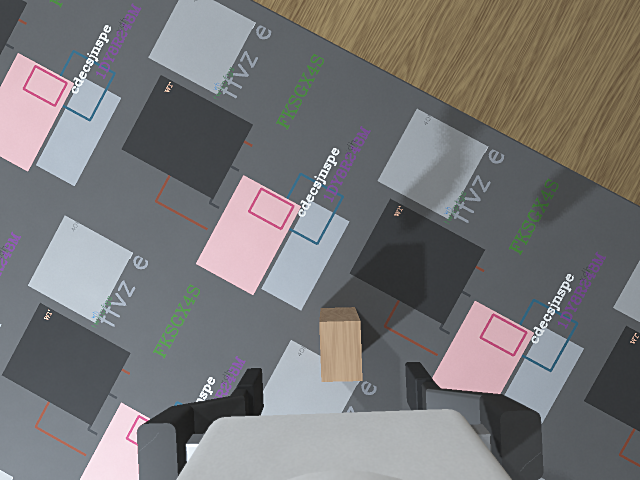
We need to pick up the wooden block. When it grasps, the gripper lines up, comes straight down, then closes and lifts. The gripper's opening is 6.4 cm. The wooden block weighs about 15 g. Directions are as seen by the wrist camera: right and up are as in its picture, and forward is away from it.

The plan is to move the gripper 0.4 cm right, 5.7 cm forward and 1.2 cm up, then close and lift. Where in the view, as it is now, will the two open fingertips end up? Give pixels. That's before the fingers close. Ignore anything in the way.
(285, 326) and (387, 322)

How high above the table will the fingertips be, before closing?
0.9 cm

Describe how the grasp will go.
It's held firmly, and lifts cleanly.

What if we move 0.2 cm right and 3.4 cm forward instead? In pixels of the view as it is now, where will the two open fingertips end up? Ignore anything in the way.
(278, 359) and (393, 355)
